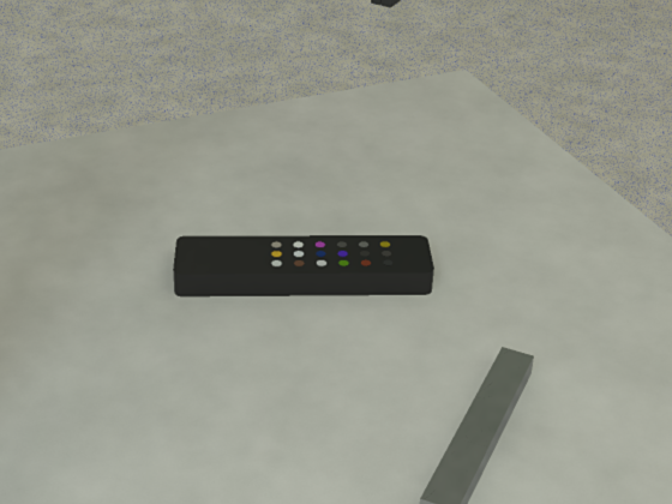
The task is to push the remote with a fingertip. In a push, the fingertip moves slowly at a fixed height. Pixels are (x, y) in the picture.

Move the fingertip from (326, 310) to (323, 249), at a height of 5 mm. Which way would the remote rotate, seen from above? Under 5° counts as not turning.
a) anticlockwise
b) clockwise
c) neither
a
